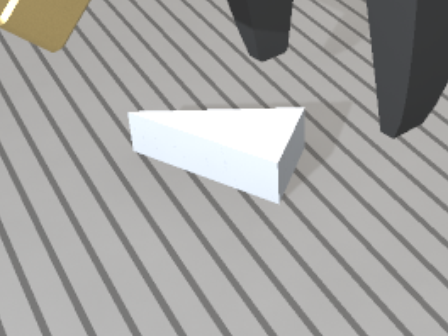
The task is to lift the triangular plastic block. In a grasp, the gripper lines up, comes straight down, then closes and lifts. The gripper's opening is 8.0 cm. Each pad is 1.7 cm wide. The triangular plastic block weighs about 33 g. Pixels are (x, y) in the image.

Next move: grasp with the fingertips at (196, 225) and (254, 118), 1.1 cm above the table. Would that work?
Yes.
